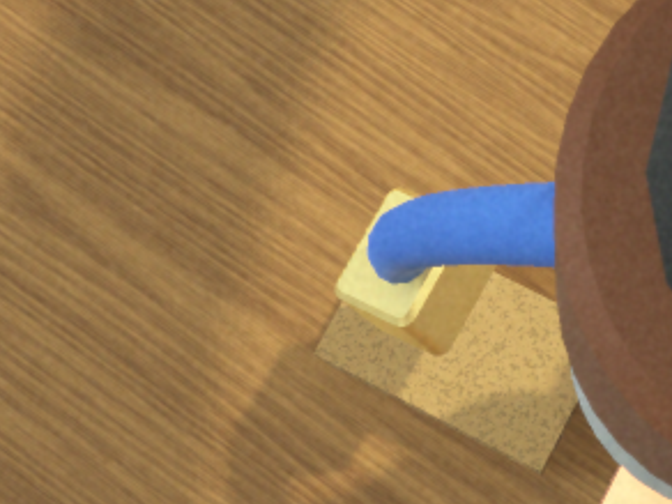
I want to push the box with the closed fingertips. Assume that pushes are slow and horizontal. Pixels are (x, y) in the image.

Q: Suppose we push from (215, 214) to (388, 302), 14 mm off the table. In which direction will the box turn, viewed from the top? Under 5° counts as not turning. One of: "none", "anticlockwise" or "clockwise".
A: none
